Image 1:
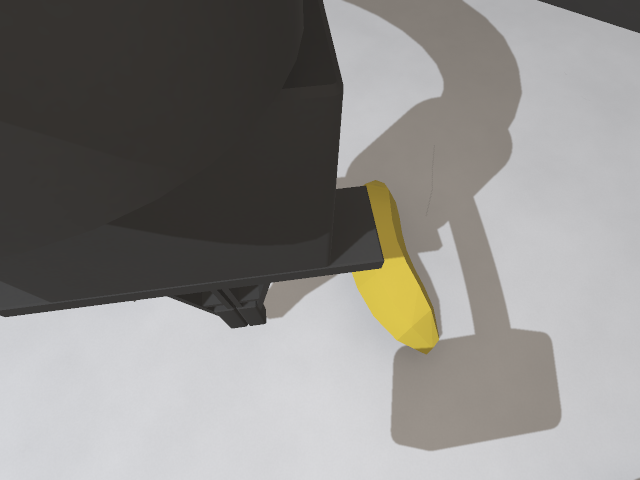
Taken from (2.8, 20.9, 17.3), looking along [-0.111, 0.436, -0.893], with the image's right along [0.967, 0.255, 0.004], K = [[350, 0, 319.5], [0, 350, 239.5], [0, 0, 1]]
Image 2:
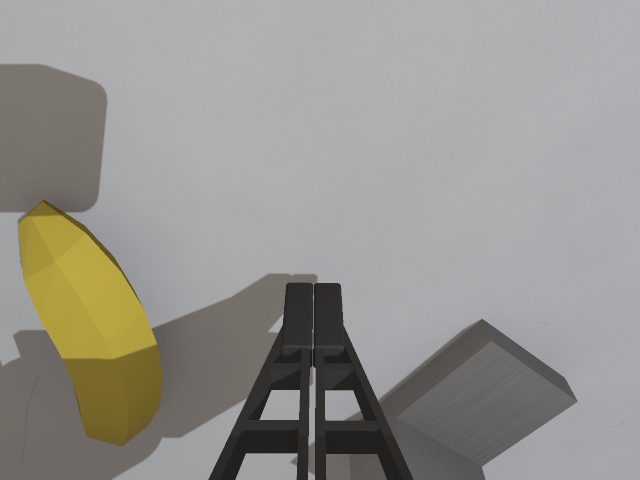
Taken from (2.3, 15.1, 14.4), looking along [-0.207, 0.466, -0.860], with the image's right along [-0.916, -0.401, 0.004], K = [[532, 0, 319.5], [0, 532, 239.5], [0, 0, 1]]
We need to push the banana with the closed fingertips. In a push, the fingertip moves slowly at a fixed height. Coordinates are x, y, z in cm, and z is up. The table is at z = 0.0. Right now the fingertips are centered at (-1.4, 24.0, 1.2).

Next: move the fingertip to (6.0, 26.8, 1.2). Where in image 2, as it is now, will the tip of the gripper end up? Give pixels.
(50, 282)

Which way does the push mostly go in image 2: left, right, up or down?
left

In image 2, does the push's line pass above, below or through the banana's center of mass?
Above it

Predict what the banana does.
It slides, and turns counterclockwise by about 35° (seen from above).
